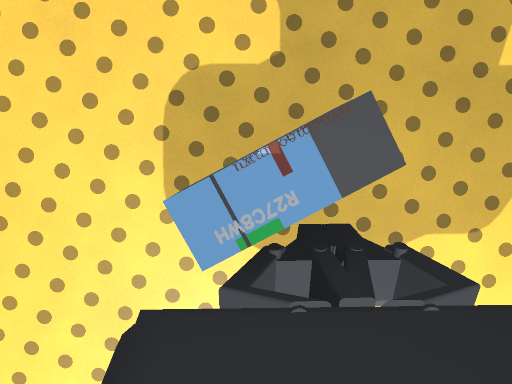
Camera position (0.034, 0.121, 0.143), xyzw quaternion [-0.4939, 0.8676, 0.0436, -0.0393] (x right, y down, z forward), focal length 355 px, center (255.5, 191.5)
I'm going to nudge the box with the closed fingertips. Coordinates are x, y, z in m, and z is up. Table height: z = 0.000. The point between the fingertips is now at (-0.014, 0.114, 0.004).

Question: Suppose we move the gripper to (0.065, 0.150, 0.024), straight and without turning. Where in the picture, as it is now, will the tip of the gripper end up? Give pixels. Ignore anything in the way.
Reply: (118, 112)

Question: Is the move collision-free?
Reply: No
